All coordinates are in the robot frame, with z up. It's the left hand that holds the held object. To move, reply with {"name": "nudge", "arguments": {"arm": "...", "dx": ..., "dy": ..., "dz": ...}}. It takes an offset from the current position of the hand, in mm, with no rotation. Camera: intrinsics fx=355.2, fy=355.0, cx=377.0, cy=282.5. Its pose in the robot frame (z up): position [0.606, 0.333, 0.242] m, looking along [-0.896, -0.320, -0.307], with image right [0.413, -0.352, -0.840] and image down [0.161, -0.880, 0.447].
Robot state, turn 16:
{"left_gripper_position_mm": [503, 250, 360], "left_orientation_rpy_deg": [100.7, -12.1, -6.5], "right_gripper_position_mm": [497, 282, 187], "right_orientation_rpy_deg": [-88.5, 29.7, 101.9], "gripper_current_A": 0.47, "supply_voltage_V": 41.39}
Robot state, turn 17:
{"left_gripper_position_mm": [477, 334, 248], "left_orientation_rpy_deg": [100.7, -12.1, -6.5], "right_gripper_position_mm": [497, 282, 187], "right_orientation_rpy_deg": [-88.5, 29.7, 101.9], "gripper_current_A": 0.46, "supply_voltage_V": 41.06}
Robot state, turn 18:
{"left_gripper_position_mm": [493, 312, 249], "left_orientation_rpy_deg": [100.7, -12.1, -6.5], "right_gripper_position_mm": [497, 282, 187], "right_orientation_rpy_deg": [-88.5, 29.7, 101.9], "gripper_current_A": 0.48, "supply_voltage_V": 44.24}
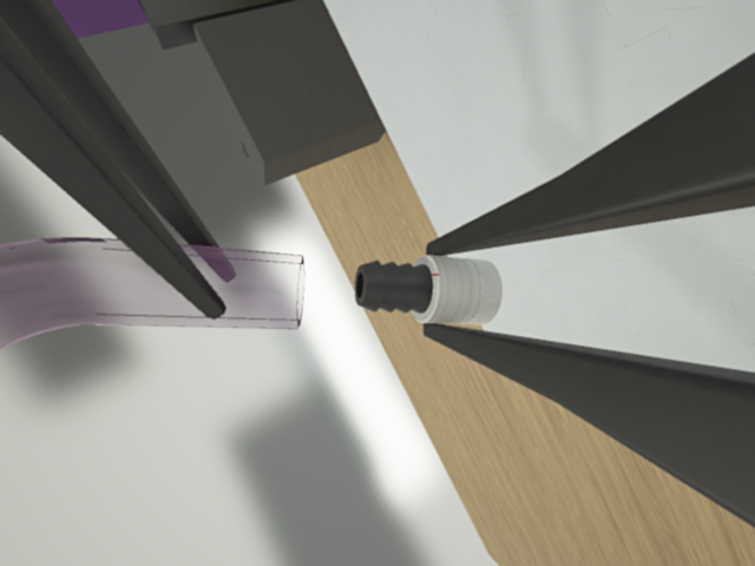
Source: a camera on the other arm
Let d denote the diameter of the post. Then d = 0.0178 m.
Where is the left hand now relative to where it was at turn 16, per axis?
[-10, 62, -111]

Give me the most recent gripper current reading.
0.48 A
